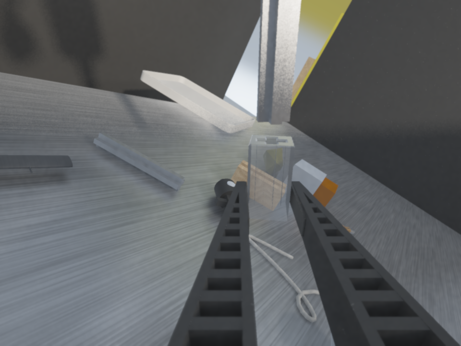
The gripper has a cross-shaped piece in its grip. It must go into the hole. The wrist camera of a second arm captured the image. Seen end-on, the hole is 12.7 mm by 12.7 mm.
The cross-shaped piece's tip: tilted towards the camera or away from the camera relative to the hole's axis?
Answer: Away

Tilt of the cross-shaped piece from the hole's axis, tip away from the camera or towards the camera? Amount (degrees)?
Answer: 4.0° away

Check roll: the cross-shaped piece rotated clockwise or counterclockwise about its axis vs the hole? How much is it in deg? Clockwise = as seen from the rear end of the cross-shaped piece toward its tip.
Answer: 13.0° counterclockwise

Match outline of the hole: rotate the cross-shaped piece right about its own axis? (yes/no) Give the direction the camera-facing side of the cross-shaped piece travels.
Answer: No

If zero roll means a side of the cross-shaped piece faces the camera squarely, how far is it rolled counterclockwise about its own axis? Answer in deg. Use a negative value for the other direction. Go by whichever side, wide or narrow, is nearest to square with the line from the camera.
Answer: +13.8

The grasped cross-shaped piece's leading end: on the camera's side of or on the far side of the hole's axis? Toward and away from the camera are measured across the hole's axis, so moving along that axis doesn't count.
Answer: Camera's side

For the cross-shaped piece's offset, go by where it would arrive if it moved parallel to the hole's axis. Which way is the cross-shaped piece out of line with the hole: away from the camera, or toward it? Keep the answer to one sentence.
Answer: It is out of line toward the camera.
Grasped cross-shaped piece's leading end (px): (272, 120)
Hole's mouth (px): (271, 140)
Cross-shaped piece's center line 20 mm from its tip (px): (276, 64)
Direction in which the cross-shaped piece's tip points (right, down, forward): [0.00, 0.91, 0.43]
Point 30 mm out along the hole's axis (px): (276, 66)
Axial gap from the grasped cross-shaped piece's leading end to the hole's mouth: 10.4 mm
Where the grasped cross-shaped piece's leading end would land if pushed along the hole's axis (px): (270, 146)
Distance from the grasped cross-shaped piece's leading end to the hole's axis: 11.2 mm
